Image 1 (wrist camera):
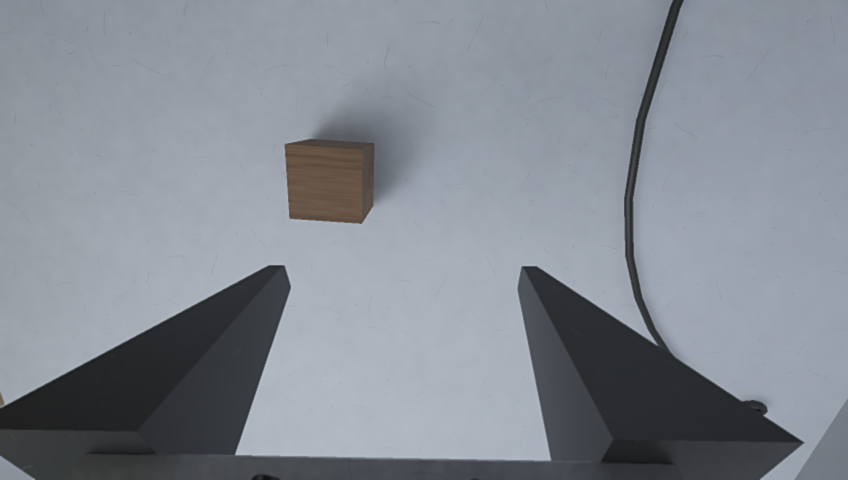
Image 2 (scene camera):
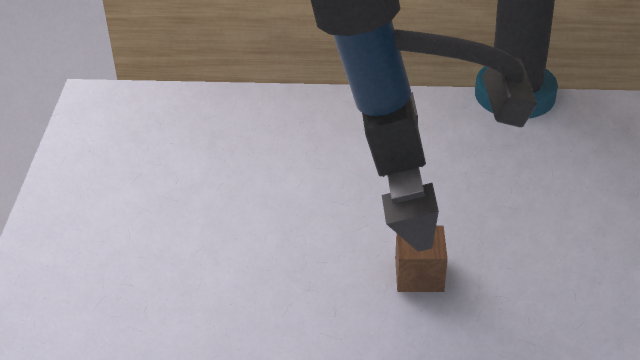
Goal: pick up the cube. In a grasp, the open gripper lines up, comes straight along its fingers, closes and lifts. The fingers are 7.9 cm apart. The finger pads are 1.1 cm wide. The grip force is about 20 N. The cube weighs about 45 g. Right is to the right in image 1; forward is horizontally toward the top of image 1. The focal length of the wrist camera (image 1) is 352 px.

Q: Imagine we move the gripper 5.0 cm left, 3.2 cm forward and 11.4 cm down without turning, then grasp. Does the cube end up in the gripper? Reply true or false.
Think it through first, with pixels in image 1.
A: Open fingertips: (272, 148) and (399, 148)
Their height above the table: 1.4 cm
Way in: clear.
The fingers overlap it by 3.1 cm from their tips.
Width at the pads: 4.3 cm
Once gripped, the pads press on it head-on.
Weight: about 45 g
Center of mass: (334, 178)
The pads can hold that.
Answer: true
